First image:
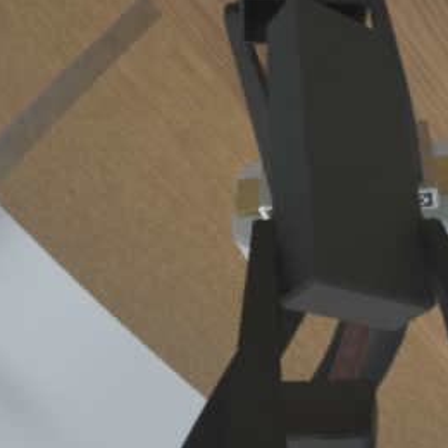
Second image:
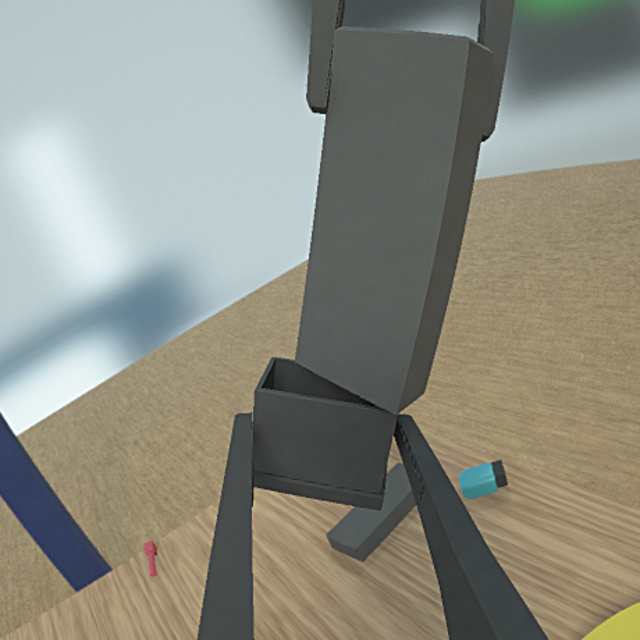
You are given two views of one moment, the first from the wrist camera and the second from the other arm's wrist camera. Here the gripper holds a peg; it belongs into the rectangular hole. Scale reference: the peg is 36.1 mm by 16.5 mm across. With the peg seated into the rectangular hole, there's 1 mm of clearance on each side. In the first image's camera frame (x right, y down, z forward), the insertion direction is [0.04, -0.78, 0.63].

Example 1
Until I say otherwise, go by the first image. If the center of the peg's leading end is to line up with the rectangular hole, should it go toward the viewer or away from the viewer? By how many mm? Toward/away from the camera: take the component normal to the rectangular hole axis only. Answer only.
1.0 mm toward
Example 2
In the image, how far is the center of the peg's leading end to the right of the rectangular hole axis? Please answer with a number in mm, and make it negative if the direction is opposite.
8.0
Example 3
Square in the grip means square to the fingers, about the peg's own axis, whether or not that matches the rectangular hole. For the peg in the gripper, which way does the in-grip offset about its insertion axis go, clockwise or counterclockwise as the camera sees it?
clockwise
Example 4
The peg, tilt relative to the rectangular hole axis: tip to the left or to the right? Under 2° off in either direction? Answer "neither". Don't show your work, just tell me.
left
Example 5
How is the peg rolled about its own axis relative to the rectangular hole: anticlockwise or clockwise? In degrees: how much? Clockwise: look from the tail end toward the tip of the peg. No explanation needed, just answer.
29° clockwise
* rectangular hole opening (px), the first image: [302, 23]
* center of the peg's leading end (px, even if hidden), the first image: [327, 28]
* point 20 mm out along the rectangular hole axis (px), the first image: [303, 66]
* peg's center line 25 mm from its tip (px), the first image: [334, 84]
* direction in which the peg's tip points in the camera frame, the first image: [0.00, -0.78, 0.63]
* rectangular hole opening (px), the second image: [330, 382]
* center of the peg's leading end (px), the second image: [358, 381]
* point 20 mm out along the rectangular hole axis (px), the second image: [338, 321]
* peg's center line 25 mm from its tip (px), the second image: [374, 302]
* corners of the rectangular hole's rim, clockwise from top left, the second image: [275, 358], [395, 377], [392, 409], [261, 387]
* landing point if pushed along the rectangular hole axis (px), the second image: [357, 387]
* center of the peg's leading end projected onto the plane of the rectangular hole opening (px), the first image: [327, 24]
